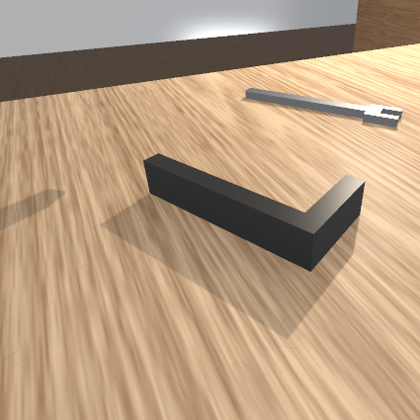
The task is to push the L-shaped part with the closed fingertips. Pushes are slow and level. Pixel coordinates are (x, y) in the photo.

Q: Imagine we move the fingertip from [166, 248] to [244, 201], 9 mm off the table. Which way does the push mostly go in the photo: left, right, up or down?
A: right

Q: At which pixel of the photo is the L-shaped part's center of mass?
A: [254, 207]

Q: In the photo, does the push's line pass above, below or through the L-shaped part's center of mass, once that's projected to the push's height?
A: Above it

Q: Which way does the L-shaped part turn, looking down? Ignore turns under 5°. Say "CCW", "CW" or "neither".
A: CW
